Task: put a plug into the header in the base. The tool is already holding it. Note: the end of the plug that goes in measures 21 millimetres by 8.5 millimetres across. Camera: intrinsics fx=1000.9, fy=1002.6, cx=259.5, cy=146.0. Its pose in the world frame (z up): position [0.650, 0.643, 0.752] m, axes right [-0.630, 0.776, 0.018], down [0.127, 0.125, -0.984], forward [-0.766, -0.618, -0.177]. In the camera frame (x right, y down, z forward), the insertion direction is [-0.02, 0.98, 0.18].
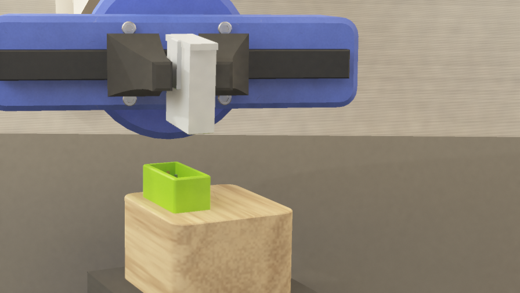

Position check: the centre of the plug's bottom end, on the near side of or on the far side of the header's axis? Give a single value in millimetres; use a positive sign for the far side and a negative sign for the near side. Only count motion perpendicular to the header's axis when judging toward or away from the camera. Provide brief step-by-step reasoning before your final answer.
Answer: Lower end at (189, 127), header at (176, 169)
Gap along the axis ≈ 11.0 mm
Pushed straight in, it lands at (189, 161)
Its miss has a component of 8.5 px to the far side
Scale that way ≈ 0.63 px/mm
Offset = 8.5 / 0.63 = 13.5 mm
So: 13.5

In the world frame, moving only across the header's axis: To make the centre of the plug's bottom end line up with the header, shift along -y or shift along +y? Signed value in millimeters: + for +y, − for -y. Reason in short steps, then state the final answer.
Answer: Move right ≈ -4.1 mm, along [-0.69, 0.73, 0.00]
Move to the far side ≈ -13.4 mm, along [-0.73, -0.69, 0.00]
y: -4.1 × 0.73 + -13.4 × -0.69 = 6.3 mm
So: 6.3

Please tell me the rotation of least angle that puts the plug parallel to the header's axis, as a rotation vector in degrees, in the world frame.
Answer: [3, -2, 0]

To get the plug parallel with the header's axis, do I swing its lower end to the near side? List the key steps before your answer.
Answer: If it were straight, the plug would be seen about 81° from end-on
It's seen about 77° from end-on
Its rear end leans 81 - 77 = 4° to the near side, so its lower end points to the far side
So: yes

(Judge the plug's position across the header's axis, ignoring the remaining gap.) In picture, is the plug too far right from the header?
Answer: Yes

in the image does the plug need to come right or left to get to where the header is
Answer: left

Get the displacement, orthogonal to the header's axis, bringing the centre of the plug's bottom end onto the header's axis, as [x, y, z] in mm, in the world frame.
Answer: [12.6, 6.2, 0.0]

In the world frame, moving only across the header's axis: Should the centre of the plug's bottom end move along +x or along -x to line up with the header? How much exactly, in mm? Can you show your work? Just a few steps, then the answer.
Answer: Move right ≈ -4.1 mm, along [-0.69, 0.73, 0.00]
Move to the far side ≈ -13.4 mm, along [-0.73, -0.69, 0.00]
x: -4.1 × -0.69 + -13.4 × -0.73 = 12.6 mm
So: 12.6 mm +x

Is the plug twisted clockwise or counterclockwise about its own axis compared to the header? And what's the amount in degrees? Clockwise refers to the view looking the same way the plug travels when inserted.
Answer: 5° clockwise

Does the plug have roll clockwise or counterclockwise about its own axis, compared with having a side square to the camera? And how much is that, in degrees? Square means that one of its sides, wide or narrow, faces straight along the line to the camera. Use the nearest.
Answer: 20° counterclockwise

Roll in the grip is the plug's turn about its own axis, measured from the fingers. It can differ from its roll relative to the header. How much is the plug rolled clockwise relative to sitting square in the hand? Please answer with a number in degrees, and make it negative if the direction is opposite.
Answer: -14
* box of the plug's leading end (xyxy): [165, 119, 214, 135]
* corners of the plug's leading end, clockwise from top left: (165, 120), (190, 119), (214, 133), (188, 135)
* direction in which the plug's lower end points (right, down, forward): [-0.04, 0.97, 0.23]
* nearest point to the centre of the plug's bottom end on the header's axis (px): (176, 134)
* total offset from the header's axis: 14.1 mm
